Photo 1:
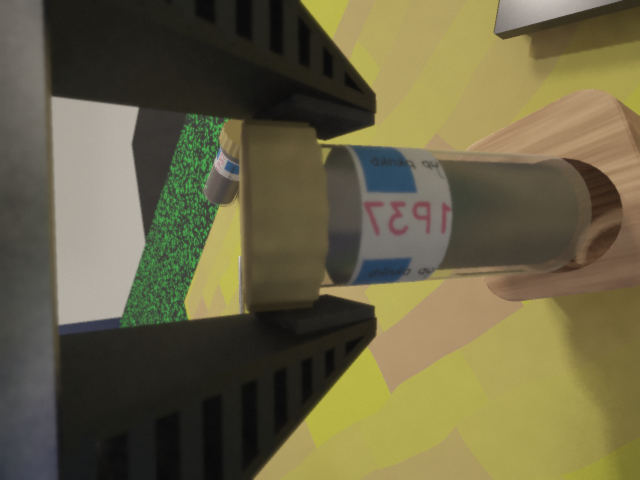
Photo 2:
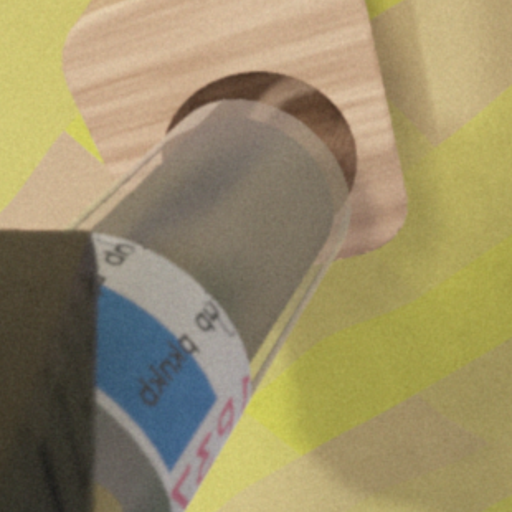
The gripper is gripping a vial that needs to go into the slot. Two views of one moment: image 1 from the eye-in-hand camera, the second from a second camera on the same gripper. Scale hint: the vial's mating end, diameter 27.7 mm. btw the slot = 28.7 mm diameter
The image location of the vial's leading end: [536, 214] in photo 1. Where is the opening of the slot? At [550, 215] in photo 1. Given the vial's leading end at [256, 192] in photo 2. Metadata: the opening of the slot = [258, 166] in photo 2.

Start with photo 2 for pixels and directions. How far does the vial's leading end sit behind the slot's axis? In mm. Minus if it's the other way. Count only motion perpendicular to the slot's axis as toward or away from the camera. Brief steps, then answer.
Photo 2: tip at [256, 192], slot at [258, 166]
Photo 1: tip at [536, 214], slot at [550, 215]
Let g be the gap along the axis, d the offset away from photo 2's camera, and s the offset to the right in photo 2
s ≈ 0.0 mm
In photo 2 it looks 3.6 mm out along the axis: 0.47 g + 0.88 d = 3.6
In photo 1 it looks -0.2 mm across the axis (down is positive): 1.0 d - 0.02 s = -0.2
Solving: g = 8.0 mm, d = -0.2 mm
Final answer: -0.2
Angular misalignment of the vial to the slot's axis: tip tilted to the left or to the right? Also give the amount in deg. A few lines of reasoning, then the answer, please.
Tip at [256, 192]
30 mm back along its center line: [148, 324]
If it were straight, that would be at [245, 333]
The difference has a component of 99.0 px to the left
At about 9.22 px/mm, that's 99.0 / 9.22 = 10.7 mm
Its back end leans asin(10.7 / 30) = 21° that way, so its tip points to the right
Final answer: 21° right
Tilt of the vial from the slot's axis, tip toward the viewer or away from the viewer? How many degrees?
3° toward
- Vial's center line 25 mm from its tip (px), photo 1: [445, 215]
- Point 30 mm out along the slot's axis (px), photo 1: [489, 212]
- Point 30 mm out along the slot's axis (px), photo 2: [249, 290]
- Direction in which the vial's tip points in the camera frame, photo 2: [0.41, -0.58, 0.70]
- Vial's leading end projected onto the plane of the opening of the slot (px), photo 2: [258, 165]
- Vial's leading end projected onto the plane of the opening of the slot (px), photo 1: [550, 215]
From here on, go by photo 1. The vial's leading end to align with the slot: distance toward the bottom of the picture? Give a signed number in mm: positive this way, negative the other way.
0.2
